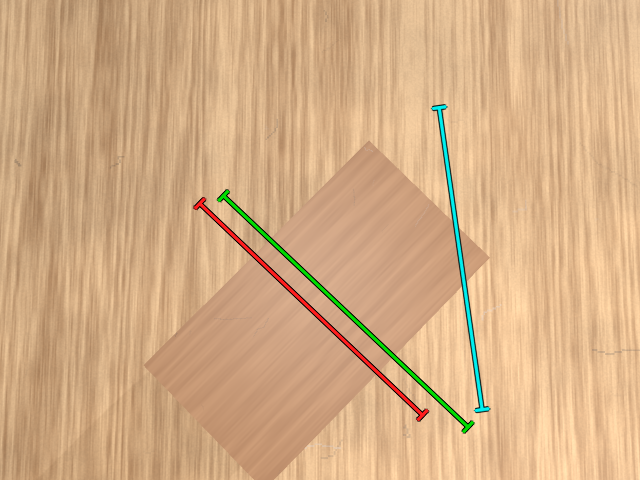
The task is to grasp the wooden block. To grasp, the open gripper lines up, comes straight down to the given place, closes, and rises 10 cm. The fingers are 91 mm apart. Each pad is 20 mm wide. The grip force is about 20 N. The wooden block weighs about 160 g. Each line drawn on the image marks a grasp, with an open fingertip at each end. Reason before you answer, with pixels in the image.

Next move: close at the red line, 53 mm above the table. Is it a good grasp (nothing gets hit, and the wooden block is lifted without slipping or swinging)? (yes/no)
Open fingertips: [199, 203] and [422, 415]
Way in: clear.
The fingers overlap it by 8 mm from their tips.
Width at the pads: 47 mm
Once gripped, the pads press on it head-on.
Weight: about 160 g
Center of mass: [318, 305], 2 mm horizontally from the middle of where it's gripped
The pads can hold that.
Answer: yes
